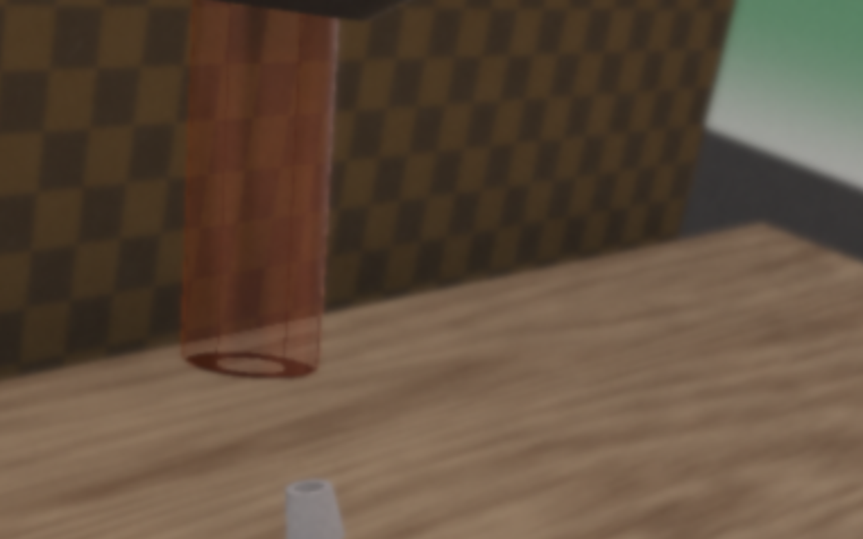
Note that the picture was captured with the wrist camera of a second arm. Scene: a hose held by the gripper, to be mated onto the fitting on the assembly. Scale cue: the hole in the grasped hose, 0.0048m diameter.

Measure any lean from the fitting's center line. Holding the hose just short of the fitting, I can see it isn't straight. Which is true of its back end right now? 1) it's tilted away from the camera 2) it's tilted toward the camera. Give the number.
1

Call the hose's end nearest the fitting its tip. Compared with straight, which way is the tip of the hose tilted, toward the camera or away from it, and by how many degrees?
Toward the camera, 4°

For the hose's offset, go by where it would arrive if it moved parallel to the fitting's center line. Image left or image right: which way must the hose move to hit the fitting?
Image right

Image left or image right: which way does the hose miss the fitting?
Image left

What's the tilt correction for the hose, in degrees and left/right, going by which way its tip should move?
10° right

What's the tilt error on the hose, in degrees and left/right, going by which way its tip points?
10° left
